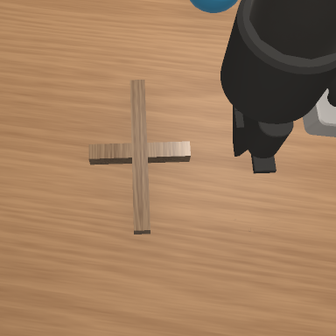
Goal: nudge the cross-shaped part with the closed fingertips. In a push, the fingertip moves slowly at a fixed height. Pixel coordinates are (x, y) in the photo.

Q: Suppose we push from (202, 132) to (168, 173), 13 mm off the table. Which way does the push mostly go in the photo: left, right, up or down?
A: down

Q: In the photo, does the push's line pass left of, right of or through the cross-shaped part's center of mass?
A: Right of it

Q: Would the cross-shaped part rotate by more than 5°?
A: Yes
